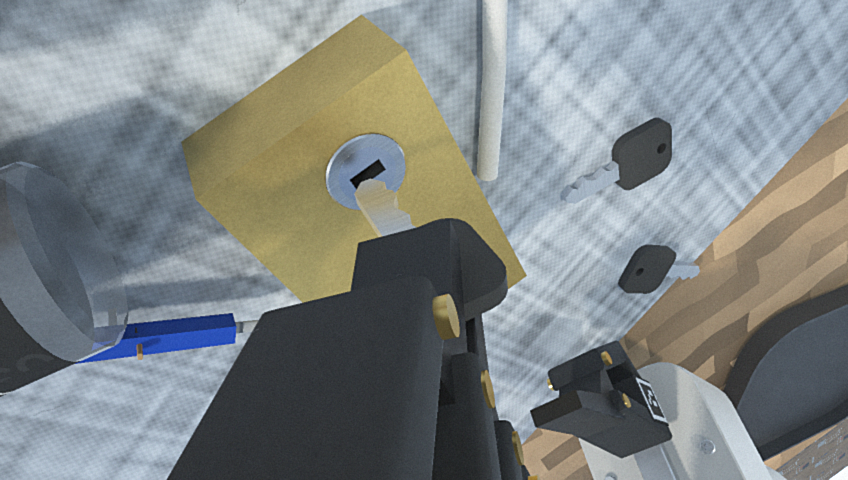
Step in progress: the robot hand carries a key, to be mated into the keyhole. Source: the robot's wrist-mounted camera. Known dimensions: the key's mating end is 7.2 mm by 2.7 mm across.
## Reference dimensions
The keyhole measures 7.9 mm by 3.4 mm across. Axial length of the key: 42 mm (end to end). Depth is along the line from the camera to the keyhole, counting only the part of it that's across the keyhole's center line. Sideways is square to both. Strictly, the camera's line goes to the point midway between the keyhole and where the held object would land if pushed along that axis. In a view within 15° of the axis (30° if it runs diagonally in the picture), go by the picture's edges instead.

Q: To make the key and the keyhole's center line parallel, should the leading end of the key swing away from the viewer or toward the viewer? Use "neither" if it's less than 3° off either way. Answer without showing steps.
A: neither

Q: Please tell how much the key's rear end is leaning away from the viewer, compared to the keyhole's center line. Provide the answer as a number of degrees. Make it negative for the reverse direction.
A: 0

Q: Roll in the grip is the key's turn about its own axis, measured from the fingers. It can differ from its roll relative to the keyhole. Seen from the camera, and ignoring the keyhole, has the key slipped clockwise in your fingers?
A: Yes

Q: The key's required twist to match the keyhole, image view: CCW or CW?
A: CCW

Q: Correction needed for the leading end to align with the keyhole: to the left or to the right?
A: right

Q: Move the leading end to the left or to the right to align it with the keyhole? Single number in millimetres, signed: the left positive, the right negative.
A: -1.5

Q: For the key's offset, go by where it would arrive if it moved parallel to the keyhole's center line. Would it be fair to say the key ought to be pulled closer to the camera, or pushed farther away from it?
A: pushed

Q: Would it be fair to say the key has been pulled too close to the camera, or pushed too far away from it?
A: pulled

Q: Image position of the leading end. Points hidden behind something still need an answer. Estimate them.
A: (367, 185)

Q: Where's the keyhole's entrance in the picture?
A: (367, 174)

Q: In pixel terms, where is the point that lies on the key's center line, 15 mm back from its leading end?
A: (394, 223)

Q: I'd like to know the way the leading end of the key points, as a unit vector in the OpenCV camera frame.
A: [-0.41, -0.54, 0.74]

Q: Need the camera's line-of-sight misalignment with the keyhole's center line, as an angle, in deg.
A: 34°

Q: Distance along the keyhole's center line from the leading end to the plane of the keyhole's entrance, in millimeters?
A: 6.5 mm

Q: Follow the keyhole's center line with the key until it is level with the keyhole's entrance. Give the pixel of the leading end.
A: (357, 171)

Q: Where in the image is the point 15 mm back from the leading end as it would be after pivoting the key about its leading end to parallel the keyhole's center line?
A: (394, 223)
